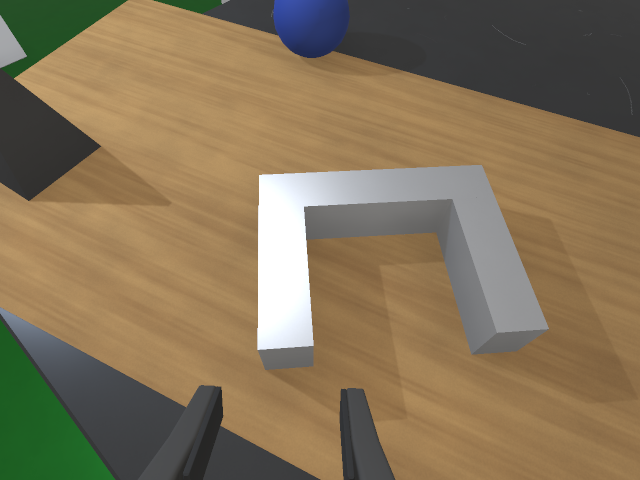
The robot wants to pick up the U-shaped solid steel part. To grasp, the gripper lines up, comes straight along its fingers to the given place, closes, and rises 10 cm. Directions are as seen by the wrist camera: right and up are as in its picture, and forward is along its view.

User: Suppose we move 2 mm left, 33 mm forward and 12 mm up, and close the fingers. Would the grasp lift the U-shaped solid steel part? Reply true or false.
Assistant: false
